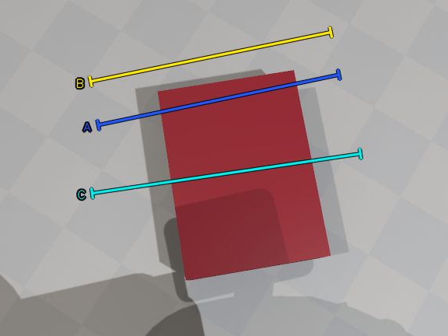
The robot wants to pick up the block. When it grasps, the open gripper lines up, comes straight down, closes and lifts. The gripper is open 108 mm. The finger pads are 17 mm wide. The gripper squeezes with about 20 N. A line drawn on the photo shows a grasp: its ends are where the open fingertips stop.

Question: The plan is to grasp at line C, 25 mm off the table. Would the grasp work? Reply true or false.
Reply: true
